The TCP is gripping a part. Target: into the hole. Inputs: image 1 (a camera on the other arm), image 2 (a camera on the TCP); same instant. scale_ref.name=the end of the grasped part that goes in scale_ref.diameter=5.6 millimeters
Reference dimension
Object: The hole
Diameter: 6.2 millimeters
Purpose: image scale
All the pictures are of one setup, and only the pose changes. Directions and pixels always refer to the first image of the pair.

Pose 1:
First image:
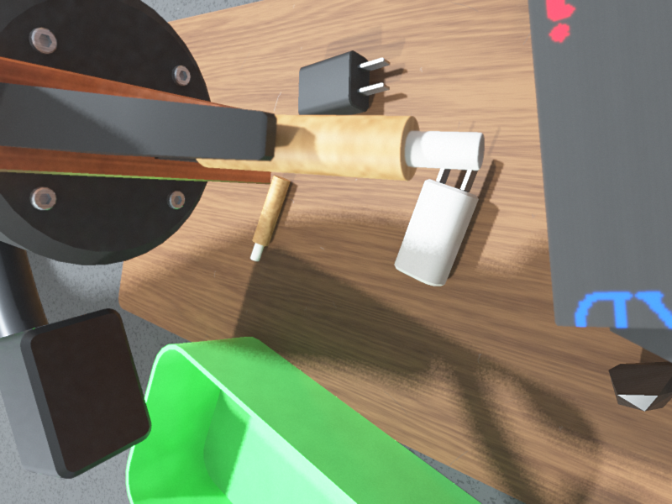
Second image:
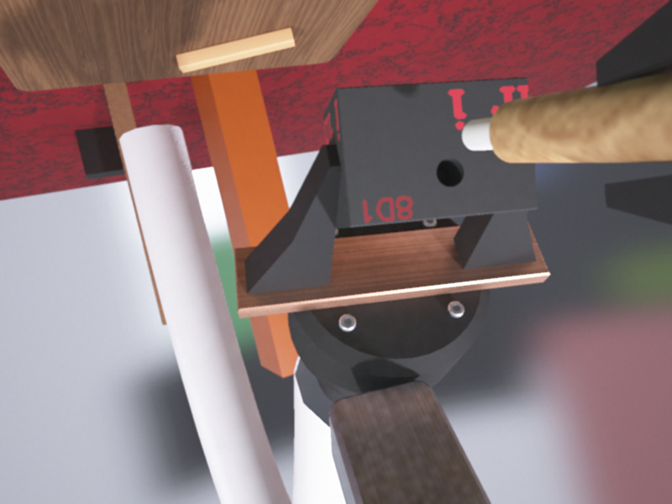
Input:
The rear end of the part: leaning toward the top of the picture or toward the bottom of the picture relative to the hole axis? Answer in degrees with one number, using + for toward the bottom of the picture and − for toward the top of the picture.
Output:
-13

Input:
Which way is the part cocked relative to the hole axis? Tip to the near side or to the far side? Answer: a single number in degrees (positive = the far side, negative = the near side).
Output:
7

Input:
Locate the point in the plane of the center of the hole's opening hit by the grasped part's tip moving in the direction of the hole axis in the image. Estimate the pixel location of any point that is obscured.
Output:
[564, 136]

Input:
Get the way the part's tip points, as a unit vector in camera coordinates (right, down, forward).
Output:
[0.89, 0.12, -0.43]

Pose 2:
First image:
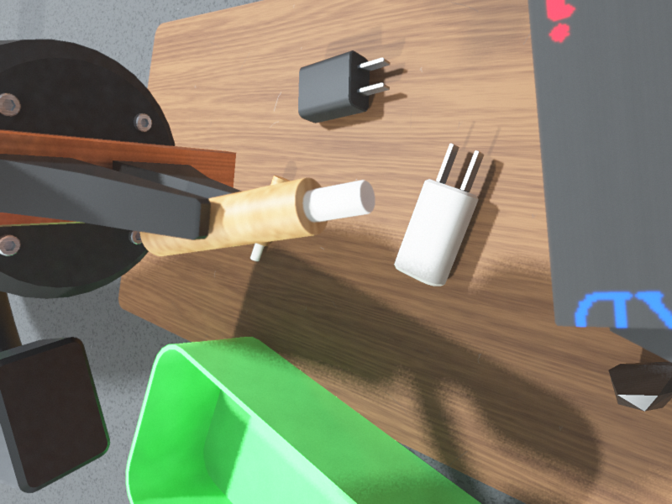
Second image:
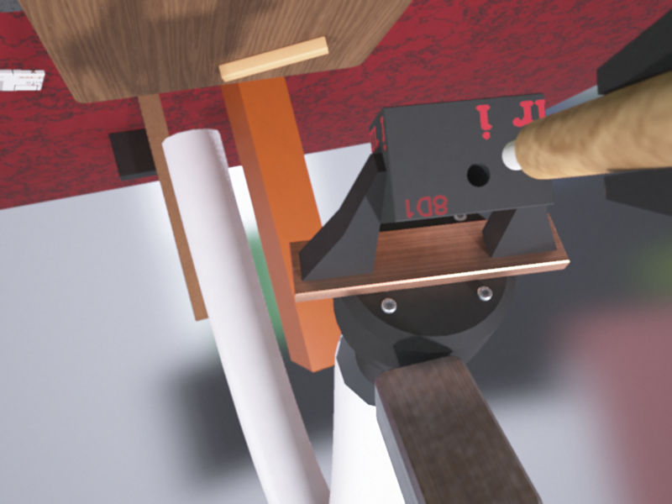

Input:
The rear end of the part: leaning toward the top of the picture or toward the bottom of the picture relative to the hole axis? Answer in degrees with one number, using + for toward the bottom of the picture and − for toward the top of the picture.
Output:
1

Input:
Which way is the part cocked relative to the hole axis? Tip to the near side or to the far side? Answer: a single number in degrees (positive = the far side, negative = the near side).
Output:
3

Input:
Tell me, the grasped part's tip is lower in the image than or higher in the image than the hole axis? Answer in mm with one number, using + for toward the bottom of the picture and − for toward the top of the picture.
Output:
4.0

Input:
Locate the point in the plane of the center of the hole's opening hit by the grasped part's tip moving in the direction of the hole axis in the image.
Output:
[560, 168]

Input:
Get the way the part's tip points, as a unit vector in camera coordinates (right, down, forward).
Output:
[0.84, -0.10, -0.53]

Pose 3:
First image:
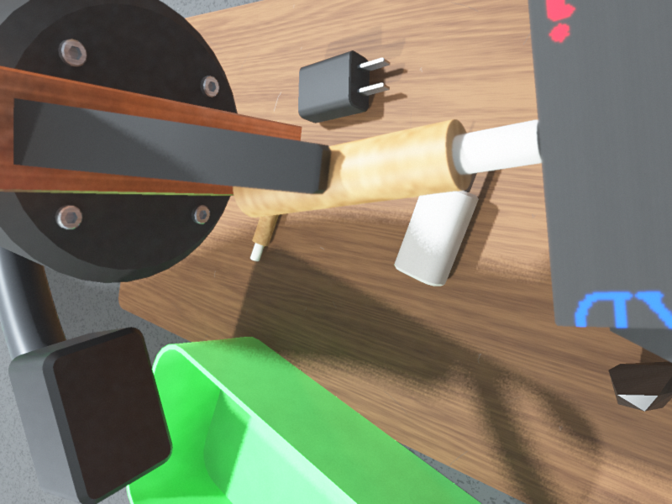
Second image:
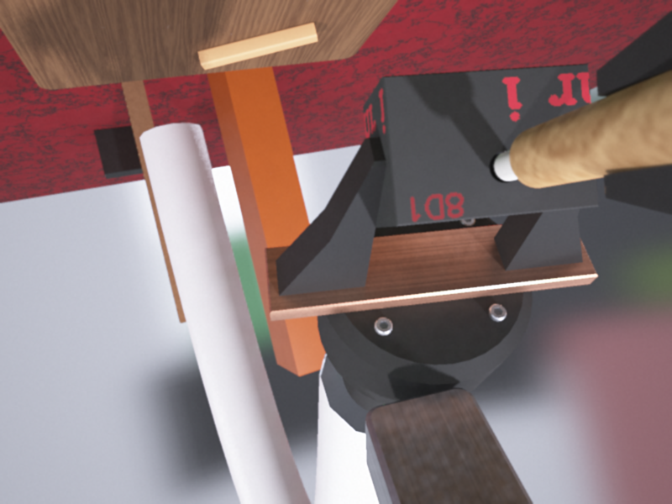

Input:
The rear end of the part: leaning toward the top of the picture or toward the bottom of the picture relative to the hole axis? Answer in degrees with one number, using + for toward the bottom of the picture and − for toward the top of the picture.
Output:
-1

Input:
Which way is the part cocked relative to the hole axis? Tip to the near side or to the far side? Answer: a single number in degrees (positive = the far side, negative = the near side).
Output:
0

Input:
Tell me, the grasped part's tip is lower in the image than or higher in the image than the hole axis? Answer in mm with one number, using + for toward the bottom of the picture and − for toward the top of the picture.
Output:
0.2

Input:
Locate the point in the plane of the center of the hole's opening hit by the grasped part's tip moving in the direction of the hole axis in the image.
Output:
[556, 138]

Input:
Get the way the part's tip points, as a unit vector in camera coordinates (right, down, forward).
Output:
[0.82, -0.05, -0.58]
